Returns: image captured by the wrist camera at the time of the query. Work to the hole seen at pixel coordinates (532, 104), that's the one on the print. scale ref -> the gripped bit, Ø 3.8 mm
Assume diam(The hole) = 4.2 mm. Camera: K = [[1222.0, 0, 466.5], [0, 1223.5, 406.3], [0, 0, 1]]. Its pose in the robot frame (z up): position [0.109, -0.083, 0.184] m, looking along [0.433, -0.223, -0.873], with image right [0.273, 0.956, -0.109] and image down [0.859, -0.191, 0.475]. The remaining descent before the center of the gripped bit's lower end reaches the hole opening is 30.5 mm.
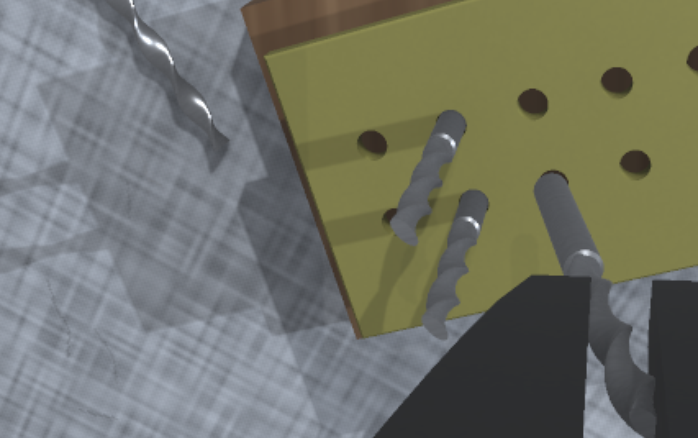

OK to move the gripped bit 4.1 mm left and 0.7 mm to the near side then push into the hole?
Not yet. Swing the gripped bit's tail end 10° left and 2° to the far side, pivoting on its leading end. Then make that move, and push it straight in.
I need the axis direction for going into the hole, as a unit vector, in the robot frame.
[0.00, 0.00, -1.00]
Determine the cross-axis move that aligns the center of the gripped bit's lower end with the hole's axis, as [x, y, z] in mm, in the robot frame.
[-2.4, -3.4, 0.0]
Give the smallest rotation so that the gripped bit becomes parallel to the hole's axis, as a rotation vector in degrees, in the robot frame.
[10, -2, 0]
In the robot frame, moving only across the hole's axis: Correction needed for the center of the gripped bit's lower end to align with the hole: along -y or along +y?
-y
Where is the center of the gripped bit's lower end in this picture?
x=550, y=189
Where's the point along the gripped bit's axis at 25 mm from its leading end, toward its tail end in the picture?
x=585, y=272
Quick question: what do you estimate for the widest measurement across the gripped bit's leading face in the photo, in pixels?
35
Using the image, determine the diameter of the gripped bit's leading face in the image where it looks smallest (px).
33
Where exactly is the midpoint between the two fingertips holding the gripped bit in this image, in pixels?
x=619, y=308
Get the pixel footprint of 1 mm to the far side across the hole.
7.5
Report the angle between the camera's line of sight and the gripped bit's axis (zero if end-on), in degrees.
19
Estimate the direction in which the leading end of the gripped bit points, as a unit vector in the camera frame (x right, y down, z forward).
[-0.07, -0.47, 0.88]
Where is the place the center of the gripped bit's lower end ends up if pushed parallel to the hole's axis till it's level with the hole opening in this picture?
x=561, y=115
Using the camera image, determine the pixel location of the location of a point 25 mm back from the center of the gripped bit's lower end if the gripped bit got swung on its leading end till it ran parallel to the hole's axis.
x=537, y=275
